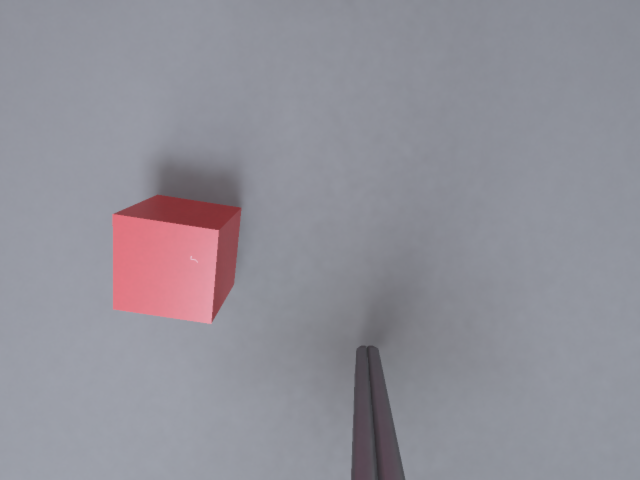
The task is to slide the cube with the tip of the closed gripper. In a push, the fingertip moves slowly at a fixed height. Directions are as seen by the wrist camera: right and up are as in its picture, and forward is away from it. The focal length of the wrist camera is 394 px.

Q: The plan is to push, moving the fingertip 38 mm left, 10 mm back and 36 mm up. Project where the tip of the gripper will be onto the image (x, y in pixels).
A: (222, 224)

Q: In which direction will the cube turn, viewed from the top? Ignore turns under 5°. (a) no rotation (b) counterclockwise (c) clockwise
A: b
